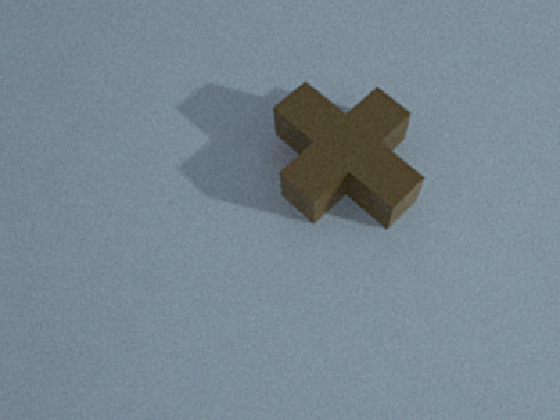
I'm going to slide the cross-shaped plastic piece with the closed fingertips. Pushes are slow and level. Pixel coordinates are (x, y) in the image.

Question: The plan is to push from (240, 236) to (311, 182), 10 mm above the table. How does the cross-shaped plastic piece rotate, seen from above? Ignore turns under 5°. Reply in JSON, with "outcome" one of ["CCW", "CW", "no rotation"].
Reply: {"outcome": "no rotation"}
